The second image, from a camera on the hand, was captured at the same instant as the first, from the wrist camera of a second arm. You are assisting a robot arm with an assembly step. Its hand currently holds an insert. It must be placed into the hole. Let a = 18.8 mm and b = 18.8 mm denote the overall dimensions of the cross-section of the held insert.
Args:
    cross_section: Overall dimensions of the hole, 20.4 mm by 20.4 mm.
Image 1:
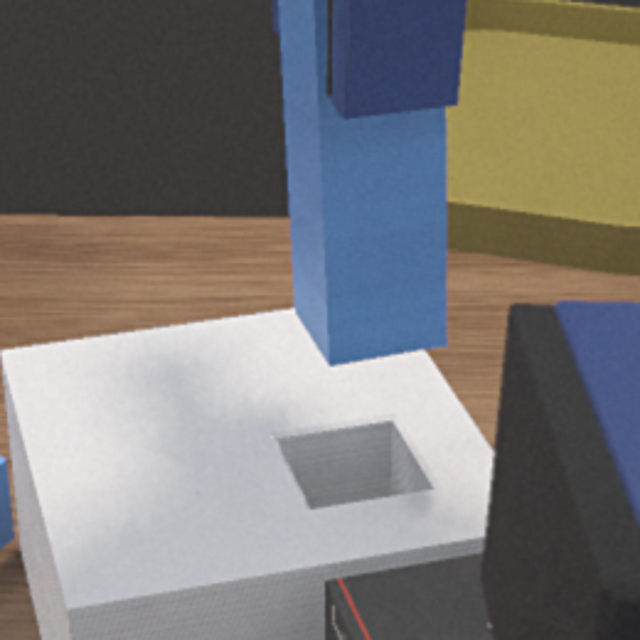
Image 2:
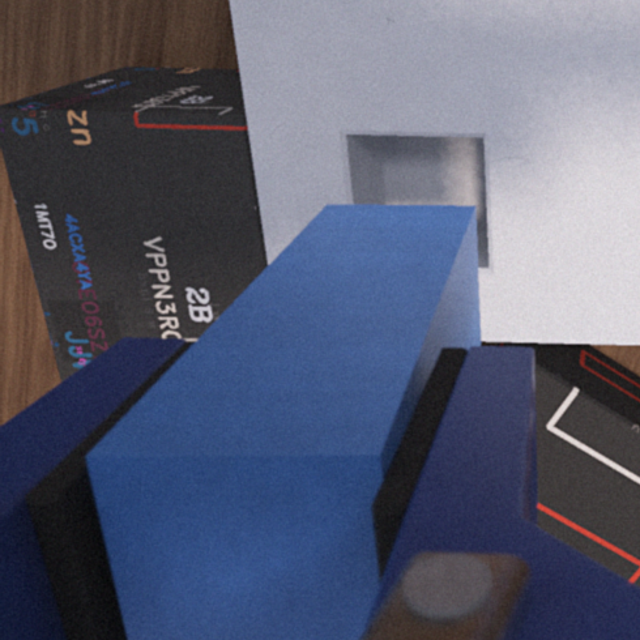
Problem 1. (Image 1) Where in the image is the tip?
x=369, y=329
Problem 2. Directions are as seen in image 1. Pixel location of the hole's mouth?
x=353, y=459
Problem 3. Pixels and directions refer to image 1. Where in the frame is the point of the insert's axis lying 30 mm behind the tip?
x=364, y=151
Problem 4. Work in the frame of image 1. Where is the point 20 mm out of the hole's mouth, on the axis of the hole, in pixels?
x=356, y=354
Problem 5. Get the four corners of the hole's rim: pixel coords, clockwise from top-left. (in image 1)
x=275, y=434, x=393, y=416, x=435, y=485, x=310, y=506
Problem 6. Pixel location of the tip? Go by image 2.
x=406, y=275
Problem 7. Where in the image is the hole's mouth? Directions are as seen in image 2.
x=418, y=204
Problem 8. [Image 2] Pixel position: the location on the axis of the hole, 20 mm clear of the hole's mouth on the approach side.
x=387, y=246
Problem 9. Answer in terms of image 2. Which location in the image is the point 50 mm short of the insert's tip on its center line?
x=311, y=460
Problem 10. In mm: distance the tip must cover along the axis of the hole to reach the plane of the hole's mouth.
22 mm
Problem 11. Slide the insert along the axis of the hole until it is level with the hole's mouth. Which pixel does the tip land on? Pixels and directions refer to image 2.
x=439, y=224
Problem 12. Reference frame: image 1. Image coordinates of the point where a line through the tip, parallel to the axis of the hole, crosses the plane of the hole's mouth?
x=365, y=447
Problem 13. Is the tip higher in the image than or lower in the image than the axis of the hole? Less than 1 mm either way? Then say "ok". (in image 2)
lower
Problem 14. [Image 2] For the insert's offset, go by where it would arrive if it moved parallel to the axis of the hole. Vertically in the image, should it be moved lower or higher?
Higher
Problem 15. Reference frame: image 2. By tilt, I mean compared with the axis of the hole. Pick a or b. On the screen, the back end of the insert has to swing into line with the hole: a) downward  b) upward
a
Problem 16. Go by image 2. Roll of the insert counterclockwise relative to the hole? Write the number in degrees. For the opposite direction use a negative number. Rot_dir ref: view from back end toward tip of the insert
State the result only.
0
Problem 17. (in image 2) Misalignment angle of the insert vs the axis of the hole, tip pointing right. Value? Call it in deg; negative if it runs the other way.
-4
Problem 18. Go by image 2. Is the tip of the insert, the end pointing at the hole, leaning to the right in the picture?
No
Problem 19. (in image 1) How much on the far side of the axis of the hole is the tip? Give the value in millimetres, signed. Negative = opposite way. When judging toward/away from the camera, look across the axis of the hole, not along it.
4
